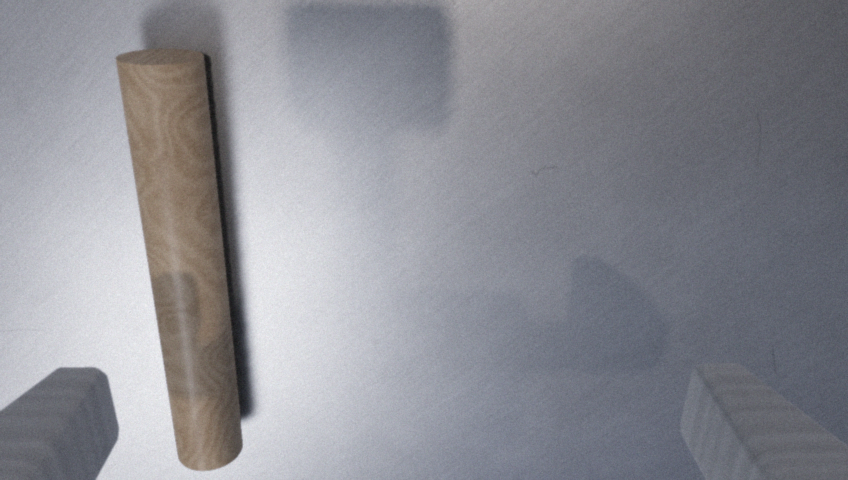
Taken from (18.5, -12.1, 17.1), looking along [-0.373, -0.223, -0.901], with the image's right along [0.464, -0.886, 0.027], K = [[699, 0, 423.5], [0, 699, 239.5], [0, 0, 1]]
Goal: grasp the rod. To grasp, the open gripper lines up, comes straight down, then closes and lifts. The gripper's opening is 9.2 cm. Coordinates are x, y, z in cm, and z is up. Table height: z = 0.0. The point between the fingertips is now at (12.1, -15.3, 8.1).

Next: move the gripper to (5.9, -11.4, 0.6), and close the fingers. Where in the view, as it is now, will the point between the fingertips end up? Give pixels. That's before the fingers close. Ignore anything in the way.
(176, 336)

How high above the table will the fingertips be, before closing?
0.6 cm

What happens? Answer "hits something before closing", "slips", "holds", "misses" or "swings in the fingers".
holds
